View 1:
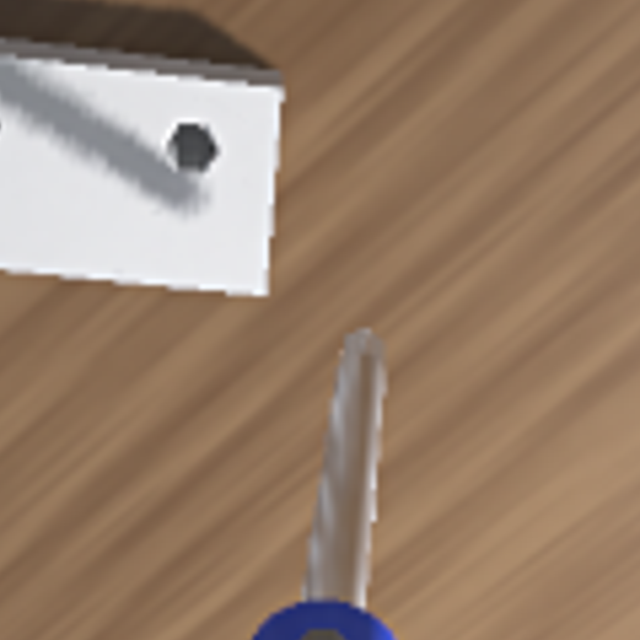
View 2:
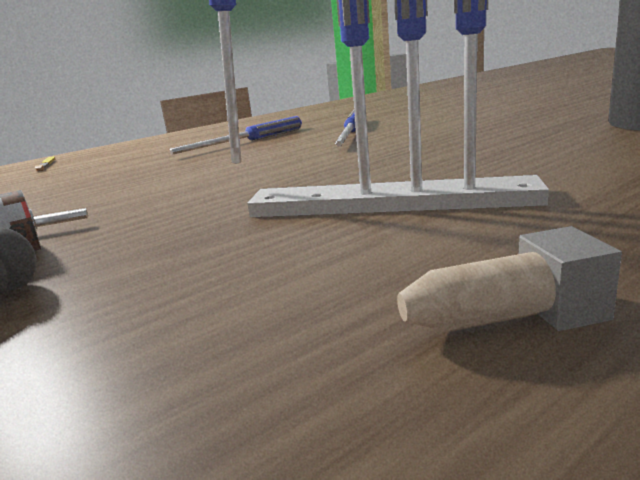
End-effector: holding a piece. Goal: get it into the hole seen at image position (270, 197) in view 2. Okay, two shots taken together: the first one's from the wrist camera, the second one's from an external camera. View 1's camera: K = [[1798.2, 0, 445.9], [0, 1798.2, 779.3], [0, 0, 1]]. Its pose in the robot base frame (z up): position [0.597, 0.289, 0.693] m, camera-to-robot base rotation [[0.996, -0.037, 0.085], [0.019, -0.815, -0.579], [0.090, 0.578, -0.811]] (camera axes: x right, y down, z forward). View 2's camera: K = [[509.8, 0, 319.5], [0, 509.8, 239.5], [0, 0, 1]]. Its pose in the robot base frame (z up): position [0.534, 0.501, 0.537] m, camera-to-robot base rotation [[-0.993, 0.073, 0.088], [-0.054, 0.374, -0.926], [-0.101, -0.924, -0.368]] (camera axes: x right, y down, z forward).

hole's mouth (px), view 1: (190, 147)
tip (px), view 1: (363, 349)
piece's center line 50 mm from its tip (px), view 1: (344, 503)
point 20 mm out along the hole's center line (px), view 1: (186, 196)
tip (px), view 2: (236, 162)
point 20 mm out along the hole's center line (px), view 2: (265, 163)
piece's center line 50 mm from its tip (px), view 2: (229, 77)
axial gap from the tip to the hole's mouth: 17.5 mm
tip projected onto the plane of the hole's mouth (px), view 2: (241, 190)
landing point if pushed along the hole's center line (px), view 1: (356, 300)
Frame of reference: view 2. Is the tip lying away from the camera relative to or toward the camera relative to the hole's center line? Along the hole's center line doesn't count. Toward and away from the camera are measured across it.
away
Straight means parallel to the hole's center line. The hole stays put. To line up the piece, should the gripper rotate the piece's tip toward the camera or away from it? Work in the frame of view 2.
Rotate the tip 5° toward the camera.
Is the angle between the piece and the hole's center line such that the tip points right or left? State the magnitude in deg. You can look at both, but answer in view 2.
left, 4 degrees
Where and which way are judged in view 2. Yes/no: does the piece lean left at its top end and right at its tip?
no
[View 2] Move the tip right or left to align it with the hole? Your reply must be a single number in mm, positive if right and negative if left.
+16.4
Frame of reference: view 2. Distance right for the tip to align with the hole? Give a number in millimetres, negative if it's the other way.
+16.4
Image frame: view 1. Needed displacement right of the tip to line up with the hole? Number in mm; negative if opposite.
-21.2
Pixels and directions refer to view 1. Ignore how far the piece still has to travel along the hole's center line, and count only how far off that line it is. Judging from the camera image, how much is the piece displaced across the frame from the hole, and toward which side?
21.2 mm toward the right
